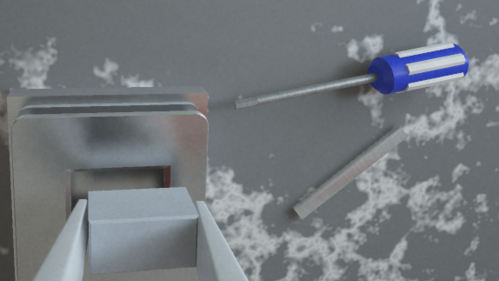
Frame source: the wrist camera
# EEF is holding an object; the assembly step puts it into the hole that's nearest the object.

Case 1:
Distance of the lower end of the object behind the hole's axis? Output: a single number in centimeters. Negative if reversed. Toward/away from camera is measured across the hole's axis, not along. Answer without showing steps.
0.24

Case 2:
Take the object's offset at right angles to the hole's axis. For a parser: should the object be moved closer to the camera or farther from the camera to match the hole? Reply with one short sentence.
It should be moved closer to the camera.
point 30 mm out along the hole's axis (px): (124, 239)
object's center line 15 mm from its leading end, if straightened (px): (141, 234)

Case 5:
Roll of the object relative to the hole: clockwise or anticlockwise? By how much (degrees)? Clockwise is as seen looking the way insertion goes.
0.0°
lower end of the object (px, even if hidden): (137, 211)
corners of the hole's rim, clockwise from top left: (70, 174), (165, 170), (164, 217), (71, 222)

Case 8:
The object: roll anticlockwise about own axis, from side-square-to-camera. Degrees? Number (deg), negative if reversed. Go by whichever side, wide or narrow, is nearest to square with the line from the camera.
-11.7

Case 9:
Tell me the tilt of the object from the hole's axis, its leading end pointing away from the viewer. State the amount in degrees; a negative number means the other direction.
0.0
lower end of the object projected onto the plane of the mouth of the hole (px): (134, 198)
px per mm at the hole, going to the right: 2.5
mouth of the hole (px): (118, 196)
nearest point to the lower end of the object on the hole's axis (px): (120, 209)
